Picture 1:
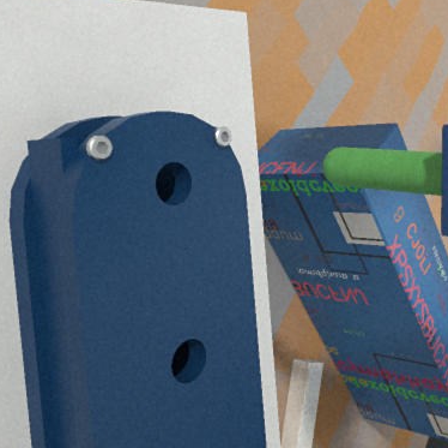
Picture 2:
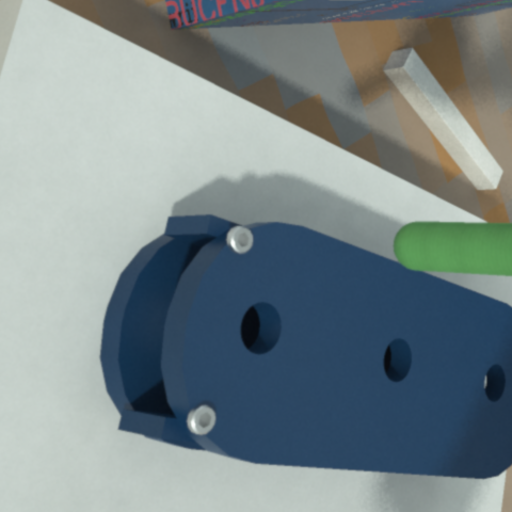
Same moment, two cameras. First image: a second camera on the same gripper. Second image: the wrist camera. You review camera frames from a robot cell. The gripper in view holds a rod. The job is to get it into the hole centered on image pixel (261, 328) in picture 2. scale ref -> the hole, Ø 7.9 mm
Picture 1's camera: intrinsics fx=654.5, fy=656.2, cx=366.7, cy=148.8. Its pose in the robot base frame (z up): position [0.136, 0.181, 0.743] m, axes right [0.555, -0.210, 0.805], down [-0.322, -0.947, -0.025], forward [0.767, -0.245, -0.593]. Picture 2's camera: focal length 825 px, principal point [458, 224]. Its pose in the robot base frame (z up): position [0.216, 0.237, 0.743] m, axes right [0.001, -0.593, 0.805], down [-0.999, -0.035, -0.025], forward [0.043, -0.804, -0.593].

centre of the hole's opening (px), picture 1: [174, 183]
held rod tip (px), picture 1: [327, 165]
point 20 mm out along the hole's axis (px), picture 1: [251, 184]
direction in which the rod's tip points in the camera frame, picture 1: [-0.79, -0.04, 0.61]
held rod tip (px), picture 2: [398, 245]
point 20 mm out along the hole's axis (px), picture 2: [358, 335]
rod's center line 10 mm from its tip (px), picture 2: [461, 247]
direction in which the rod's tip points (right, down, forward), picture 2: [-0.84, -0.02, 0.55]
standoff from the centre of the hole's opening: 26.1 mm
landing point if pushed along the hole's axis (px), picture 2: [268, 246]
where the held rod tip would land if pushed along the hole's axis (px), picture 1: [225, 166]
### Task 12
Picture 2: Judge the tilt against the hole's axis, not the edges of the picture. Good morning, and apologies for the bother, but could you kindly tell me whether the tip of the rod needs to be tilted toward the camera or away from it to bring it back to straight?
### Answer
Away
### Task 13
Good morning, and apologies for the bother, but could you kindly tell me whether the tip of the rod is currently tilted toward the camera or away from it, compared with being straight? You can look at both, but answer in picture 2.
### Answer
Toward
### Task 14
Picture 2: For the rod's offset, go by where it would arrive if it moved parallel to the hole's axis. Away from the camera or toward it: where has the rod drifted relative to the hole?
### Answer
Away from it
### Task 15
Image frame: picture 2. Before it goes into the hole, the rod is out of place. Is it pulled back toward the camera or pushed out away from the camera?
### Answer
Pushed out
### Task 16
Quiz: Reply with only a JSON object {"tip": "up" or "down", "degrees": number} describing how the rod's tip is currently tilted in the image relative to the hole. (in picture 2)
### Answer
{"tip": "up", "degrees": 2}
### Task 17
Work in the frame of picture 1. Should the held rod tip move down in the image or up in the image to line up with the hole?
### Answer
down
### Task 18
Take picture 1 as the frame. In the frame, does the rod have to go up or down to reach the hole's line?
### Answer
It has to go down in the frame.
